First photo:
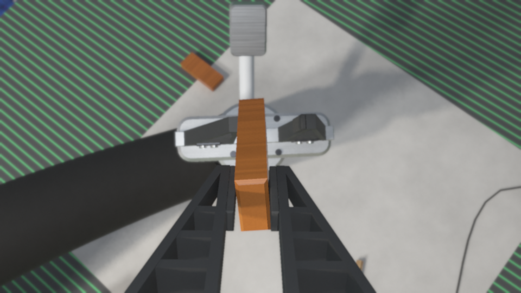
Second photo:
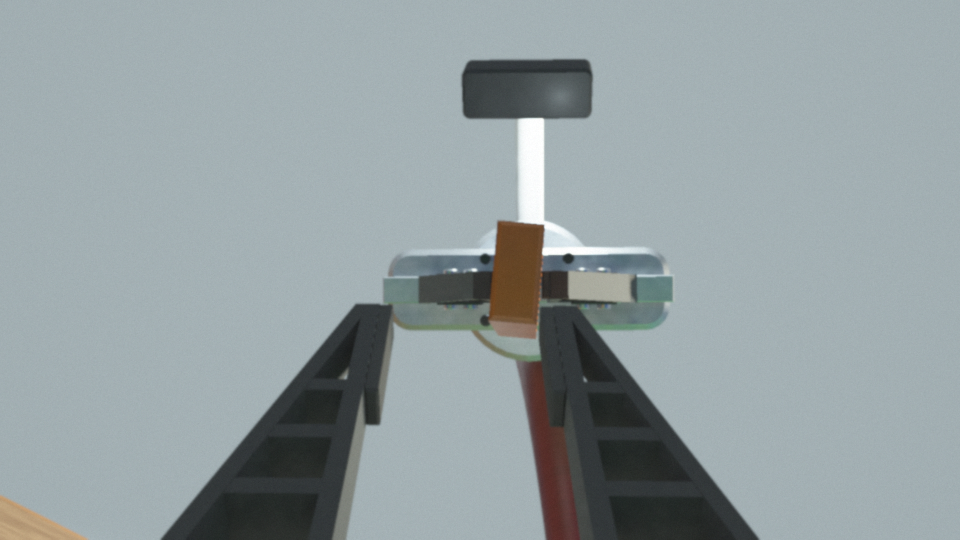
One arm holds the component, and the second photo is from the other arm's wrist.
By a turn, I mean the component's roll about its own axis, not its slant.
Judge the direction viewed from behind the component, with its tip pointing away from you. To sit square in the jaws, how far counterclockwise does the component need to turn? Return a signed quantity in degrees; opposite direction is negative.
-5.1
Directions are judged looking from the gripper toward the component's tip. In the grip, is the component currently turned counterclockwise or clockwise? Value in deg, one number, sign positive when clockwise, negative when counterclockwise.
-5.1
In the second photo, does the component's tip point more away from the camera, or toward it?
toward
